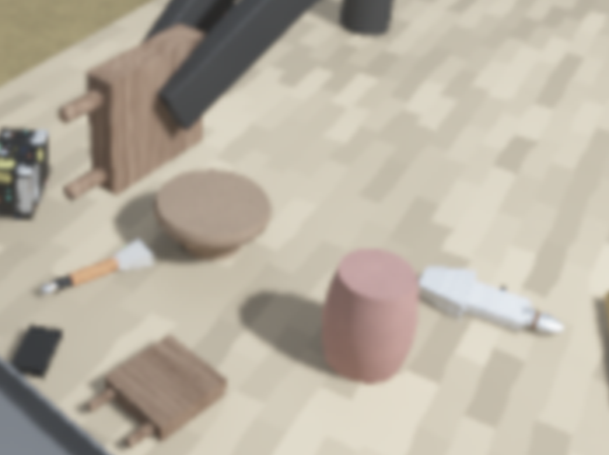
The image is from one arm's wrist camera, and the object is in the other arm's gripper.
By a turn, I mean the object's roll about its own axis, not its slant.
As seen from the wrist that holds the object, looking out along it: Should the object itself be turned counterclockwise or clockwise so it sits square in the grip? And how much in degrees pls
counterclockwise, 1°
